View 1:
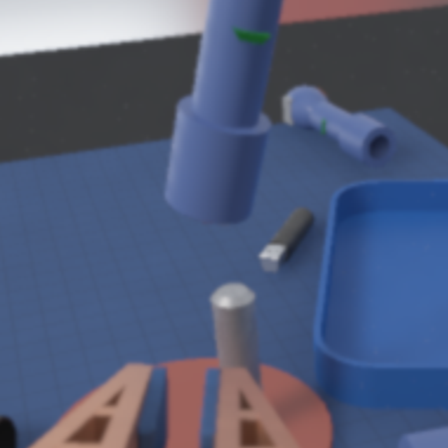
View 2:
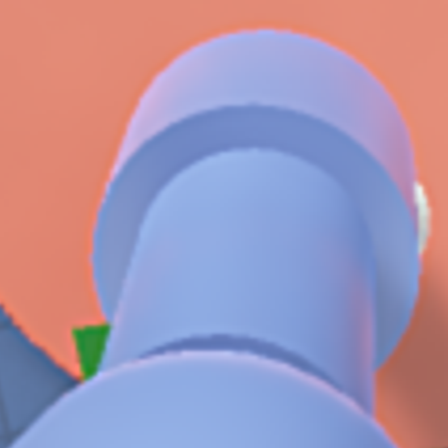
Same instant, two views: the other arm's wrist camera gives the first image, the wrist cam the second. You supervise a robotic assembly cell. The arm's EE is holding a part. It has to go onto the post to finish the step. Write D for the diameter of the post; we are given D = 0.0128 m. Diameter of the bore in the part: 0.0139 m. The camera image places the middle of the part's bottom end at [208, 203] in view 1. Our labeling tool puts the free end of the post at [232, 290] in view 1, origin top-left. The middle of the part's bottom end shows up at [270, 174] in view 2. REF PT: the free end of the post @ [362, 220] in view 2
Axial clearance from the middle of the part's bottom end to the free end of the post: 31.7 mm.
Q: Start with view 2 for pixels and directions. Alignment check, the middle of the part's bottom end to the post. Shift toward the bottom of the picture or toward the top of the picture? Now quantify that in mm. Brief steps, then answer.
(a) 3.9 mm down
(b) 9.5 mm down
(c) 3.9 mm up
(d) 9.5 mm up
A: Leading end at [270, 174], post at [362, 220]
Gap along the axis ≈ 31.7 mm
Pushed straight on, it lands at [259, 177]
Its miss has a component of 43.0 px toward the top of the picture
Scale that way ≈ 10.92 px/mm
Offset = 43.0 / 10.92 = 3.9 mm
=> a
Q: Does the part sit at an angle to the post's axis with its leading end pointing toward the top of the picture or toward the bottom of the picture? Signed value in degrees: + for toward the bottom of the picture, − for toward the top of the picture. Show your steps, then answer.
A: Leading end at [270, 174]
50 mm back along its center line: [239, 382]
If it were straight, that would be at [296, 166]
The difference has a component of 216.2 px toward the bottom of the picture
At about 16.18 px/mm, that's 216.2 / 16.18 = 13.4 mm
Its back end leans asin(13.4 / 50) = 16° that way, so its leading end points toward the top of the picture
=> -16
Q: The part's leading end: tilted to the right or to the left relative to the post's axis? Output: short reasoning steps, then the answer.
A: Leading end at [270, 174]
50 mm back along its center line: [239, 382]
If it were straight, that would be at [296, 166]
The difference has a component of 60.8 px to the left
At about 16.23 px/mm, that's 60.8 / 16.23 = 3.7 mm
Its back end leans asin(3.7 / 50) = 4° that way, so its leading end points to the right
=> right
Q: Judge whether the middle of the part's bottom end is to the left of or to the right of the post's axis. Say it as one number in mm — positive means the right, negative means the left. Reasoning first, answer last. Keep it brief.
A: Leading end at [270, 174], post at [362, 220]
Gap along the axis ≈ 31.7 mm
Pushed straight on, it lands at [259, 177]
Its miss has a component of 102.2 px to the left
Scale that way ≈ 10.87 px/mm
Offset = 102.2 / 10.87 = 9.4 mm
=> -9.4
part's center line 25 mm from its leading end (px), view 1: [225, 113]
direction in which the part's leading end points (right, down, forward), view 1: [-0.25, 0.77, 0.59]
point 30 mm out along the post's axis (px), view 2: [387, 223]
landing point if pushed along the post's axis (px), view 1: [220, 307]
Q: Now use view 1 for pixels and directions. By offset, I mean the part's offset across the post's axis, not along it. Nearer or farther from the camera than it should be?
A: nearer
